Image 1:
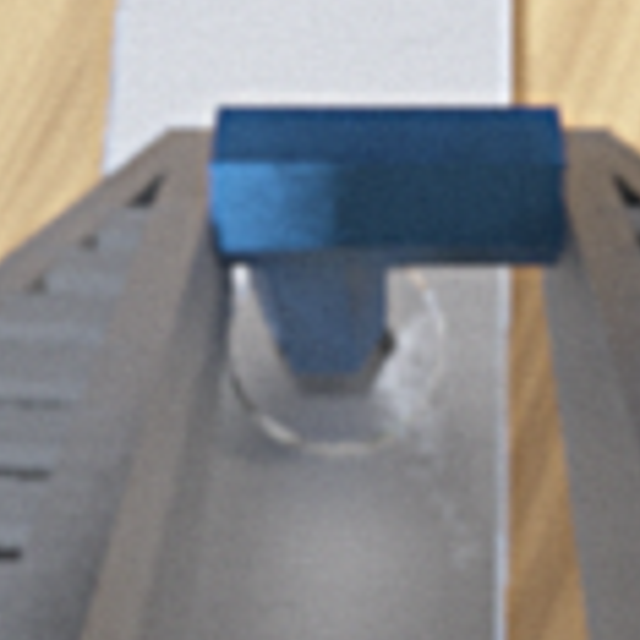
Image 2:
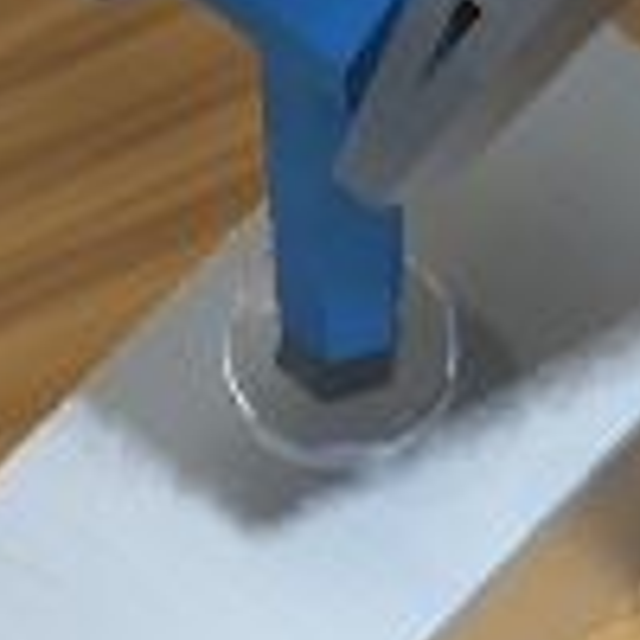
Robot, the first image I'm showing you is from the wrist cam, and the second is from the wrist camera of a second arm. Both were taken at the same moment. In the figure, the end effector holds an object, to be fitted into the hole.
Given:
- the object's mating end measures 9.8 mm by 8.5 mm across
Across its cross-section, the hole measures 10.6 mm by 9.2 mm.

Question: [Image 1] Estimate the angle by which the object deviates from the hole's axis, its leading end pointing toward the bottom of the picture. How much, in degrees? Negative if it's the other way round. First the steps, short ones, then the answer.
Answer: Leading end at (326,324)
30 mm back along its center line: (311,235)
If it were straight, that would be at (330,222)
The difference has a component of 12.9 px toward the bottom of the picture
At about 15.25 px/mm, that's 12.9 / 15.25 = 0.8 mm
Its back end leans asin(0.8 / 30) = 2° that way, so its leading end points toward the top of the picture
So: -2

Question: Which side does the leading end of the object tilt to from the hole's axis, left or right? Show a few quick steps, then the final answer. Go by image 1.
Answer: Leading end at (326,324)
30 mm back along its center line: (311,235)
If it were straight, that would be at (330,222)
The difference has a component of 19.3 px left
At about 15.95 px/mm, that's 19.3 / 15.95 = 1.2 mm
Its back end leans asin(1.2 / 30) = 2° that way, so its leading end points right
So: right

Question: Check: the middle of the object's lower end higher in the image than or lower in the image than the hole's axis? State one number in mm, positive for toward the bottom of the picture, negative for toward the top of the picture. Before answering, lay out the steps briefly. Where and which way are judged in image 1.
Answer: Leading end at (326,324), hole at (335,342)
Gap along the axis ≈ 6.8 mm
Pushed straight in, it lands at (326,341)
Its miss has a component of 0.6 px toward the top of the picture
Scale that way ≈ 11.79 px/mm
Offset = 0.6 / 11.79 = 0.1 mm
So: -0.1
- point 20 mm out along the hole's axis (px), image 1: (338,285)
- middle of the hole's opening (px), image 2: (339,343)
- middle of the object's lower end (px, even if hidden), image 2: (341,308)
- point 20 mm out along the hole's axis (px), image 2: (321,215)
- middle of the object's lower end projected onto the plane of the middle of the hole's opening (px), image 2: (346,349)

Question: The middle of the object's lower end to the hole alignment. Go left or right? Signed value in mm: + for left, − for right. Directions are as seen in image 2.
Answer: 0.5
